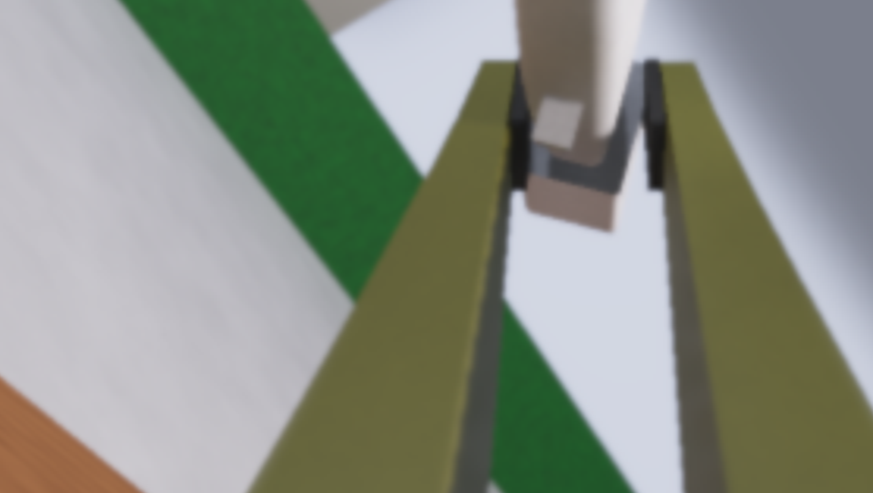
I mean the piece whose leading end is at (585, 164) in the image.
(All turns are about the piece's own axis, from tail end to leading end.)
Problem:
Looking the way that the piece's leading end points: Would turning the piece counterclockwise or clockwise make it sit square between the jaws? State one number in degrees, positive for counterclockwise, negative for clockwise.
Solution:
14.4
